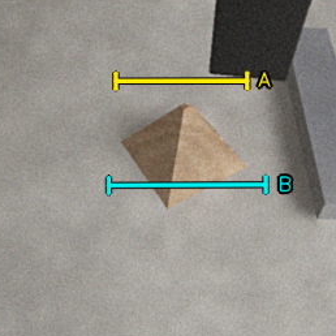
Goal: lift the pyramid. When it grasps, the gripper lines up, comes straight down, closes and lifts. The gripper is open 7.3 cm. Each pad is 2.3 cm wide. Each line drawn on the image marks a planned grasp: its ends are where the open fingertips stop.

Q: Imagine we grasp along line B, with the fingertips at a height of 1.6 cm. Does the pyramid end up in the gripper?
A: No
